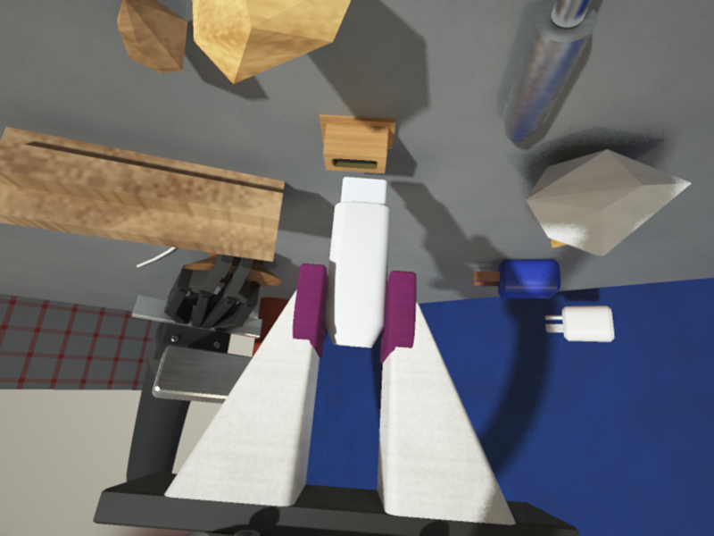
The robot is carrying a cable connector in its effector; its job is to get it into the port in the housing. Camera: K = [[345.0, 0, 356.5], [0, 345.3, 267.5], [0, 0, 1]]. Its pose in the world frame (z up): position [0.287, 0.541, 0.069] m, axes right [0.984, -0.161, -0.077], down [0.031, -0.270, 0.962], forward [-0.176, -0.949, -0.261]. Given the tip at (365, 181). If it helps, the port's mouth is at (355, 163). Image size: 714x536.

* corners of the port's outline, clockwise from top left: (331, 158), (378, 160), (378, 169), (332, 166)
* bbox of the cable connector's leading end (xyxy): [343, 176, 387, 186]
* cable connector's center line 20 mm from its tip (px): (360, 242)
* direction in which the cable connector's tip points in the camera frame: [0.08, -0.96, 0.26]
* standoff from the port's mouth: 4 mm
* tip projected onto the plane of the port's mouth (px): (366, 170)
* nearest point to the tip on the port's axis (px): (354, 175)
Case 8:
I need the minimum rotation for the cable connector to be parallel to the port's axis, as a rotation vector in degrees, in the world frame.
[0, 0, 0]
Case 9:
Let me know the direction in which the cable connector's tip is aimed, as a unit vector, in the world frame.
[0.00, 0.00, -1.00]
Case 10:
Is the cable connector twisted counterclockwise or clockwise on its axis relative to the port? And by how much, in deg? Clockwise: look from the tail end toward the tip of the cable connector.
2 deg clockwise
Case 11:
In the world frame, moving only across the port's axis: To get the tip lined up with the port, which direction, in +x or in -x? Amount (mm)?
3 mm -x
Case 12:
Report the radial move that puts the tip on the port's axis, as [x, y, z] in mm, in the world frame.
[-2.9, 3.9, 0.0]
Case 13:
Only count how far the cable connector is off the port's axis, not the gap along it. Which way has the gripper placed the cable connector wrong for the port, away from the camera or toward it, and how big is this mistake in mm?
Away from the camera, 3 mm.
